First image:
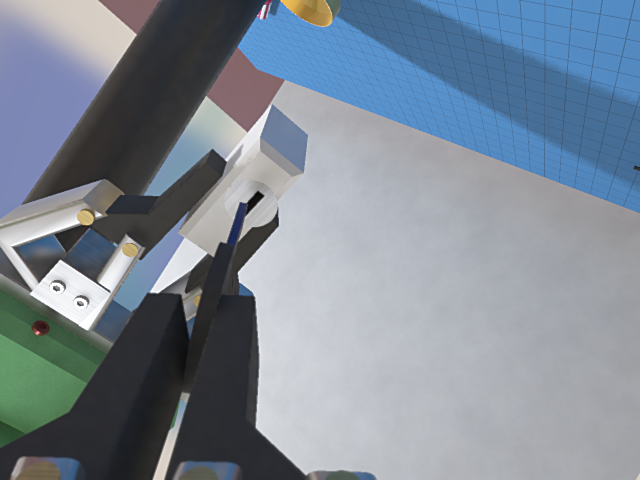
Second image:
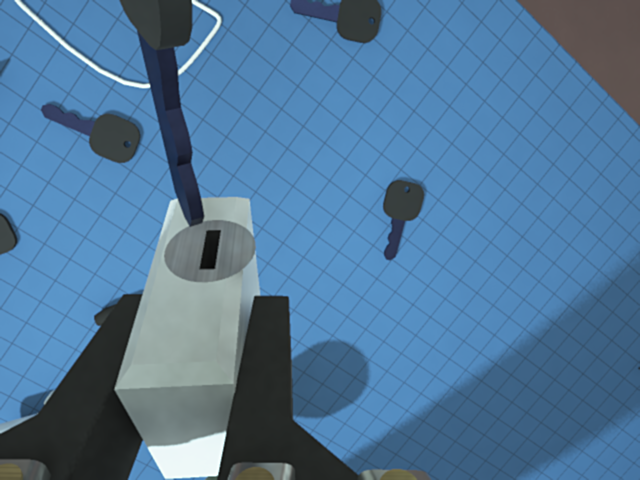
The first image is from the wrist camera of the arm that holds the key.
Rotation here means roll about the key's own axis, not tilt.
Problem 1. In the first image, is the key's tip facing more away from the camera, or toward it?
Away

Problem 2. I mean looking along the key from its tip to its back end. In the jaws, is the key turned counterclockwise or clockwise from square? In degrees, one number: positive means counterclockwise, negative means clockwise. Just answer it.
14

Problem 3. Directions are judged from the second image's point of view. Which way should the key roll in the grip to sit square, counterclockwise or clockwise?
Counterclockwise
